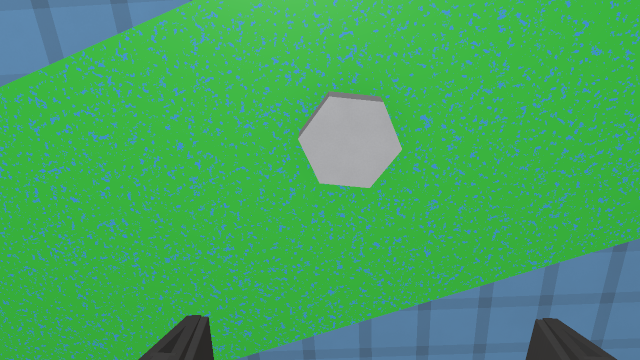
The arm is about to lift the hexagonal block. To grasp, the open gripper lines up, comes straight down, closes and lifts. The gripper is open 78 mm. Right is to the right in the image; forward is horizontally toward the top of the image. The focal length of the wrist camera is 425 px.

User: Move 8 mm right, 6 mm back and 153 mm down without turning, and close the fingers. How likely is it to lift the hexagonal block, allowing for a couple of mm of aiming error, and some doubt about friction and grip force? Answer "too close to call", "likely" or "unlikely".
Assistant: too close to call
